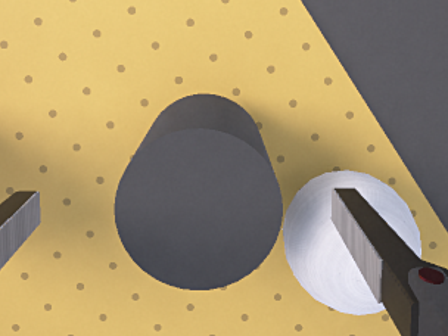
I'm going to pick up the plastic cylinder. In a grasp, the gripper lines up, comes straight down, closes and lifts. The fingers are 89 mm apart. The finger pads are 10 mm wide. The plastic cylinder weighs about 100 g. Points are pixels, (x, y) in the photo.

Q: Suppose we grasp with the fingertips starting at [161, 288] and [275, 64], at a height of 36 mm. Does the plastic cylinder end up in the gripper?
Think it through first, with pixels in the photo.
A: Way in: clear.
The fingers overlap it by 21 mm from their tips.
Width at the pads: 49 mm
Once gripped, the pads press on it head-on.
Weight: about 100 g
Center of mass: [202, 175], 4 mm horizontally from the middle of where it's gripped
The pads can hold that.
Answer: Yes.
